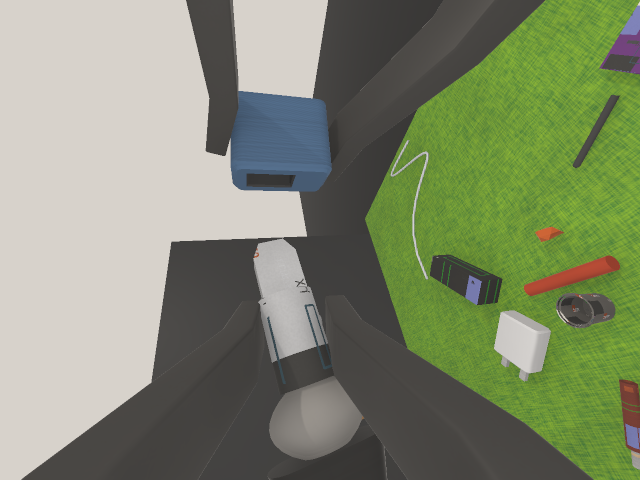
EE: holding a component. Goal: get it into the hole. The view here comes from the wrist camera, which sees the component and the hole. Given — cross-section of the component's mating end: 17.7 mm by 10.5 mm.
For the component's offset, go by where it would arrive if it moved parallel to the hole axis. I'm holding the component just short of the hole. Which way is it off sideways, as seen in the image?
Left.

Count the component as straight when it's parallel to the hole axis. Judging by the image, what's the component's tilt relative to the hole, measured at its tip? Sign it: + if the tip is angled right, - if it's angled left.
-12°

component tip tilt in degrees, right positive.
-12

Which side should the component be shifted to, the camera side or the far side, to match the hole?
The camera side, 5.4 mm.

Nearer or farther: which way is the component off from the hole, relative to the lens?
Farther

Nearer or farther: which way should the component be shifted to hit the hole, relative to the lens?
Nearer

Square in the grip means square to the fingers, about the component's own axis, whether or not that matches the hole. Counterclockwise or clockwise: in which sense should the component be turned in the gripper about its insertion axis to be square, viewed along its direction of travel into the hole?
Counterclockwise

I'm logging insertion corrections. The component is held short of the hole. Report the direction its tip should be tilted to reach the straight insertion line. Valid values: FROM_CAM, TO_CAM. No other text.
TO_CAM

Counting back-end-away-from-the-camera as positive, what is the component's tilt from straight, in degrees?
-13 degrees
